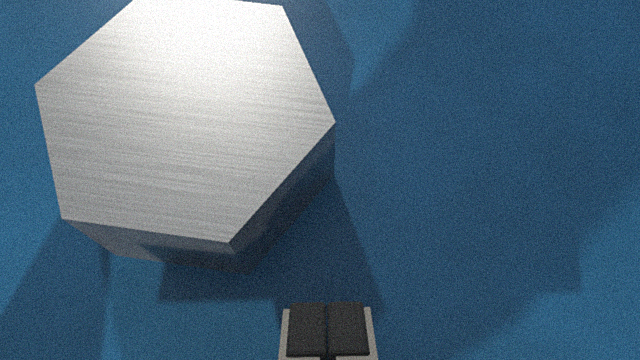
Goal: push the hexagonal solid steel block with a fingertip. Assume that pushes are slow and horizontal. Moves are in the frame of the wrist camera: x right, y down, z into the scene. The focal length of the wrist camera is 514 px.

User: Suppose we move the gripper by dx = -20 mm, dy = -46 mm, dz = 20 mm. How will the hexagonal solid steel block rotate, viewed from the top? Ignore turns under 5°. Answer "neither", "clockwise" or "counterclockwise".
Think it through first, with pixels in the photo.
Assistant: The push goes from (326, 319) to (263, 157).
In the photo, it goes mostly up.
The center of mass is at (197, 133). Projected to the push's height, it's at (199, 138).
The push's line passes right of the center of mass.
Pushing up, right of the center of mass, turns it counterclockwise.
Answer: counterclockwise
